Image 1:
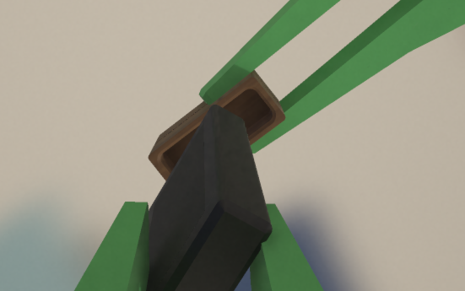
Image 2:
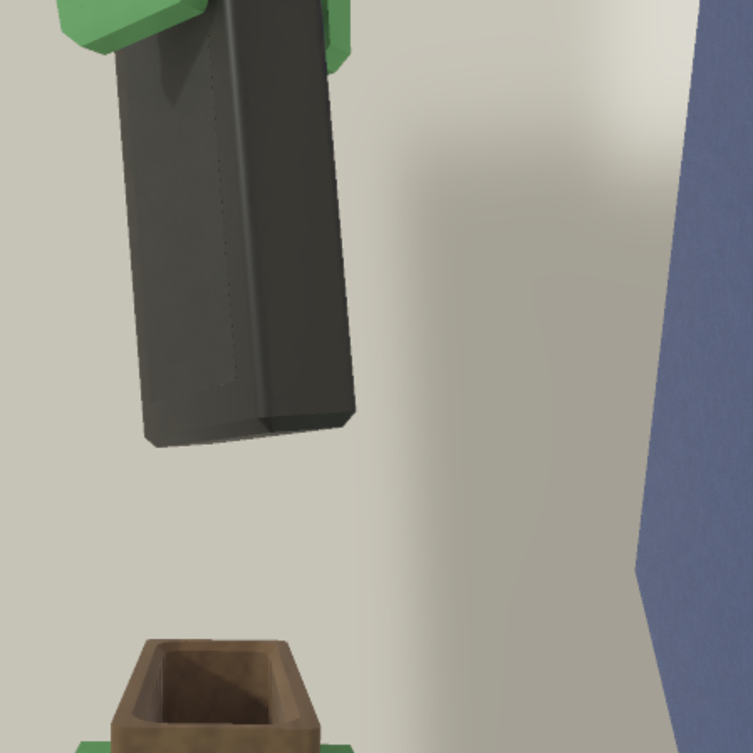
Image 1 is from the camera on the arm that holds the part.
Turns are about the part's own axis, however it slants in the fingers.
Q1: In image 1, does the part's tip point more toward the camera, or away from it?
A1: Away
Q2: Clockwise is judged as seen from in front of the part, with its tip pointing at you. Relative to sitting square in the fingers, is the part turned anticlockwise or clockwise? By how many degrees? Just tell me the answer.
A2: Anticlockwise, 29.7 degrees
